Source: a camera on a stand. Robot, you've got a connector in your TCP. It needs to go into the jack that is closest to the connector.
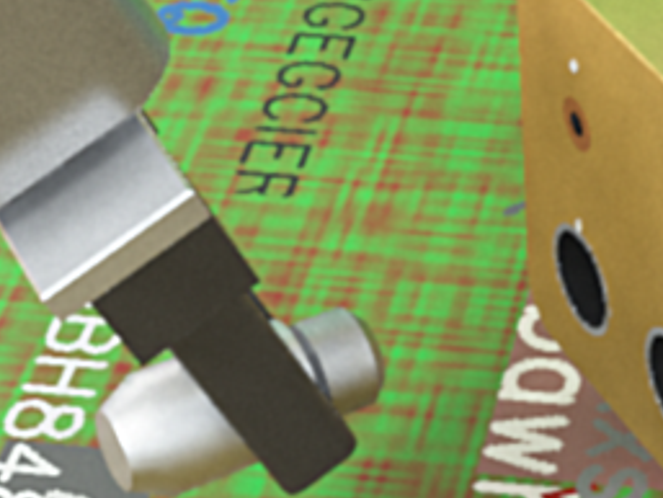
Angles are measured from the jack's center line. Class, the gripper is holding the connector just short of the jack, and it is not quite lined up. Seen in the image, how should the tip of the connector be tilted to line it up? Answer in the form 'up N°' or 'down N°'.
down 2°
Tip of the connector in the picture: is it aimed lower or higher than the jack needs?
higher
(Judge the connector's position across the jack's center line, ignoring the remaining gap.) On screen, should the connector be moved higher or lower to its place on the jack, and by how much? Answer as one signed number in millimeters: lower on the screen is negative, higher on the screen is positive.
-1 mm
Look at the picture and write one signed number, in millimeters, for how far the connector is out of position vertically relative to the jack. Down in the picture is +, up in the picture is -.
-1 mm
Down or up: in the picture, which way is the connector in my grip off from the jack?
up
